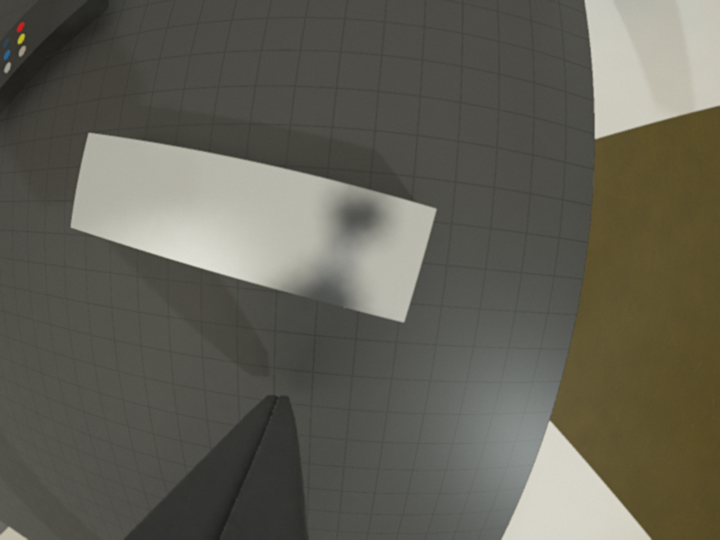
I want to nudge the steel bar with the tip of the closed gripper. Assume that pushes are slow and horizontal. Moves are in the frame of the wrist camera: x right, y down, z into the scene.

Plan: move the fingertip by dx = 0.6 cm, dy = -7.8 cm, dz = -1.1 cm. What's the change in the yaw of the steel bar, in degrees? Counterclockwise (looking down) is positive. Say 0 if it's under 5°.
18

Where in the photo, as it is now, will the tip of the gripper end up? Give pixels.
(284, 229)

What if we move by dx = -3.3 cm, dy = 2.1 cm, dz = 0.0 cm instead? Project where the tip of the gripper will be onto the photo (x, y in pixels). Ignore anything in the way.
(216, 441)

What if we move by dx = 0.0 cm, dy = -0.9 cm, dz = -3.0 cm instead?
(261, 413)

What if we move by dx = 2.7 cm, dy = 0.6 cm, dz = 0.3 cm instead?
(340, 419)

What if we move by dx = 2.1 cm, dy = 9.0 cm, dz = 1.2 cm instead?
(332, 538)

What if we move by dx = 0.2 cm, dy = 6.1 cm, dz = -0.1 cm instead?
(291, 513)
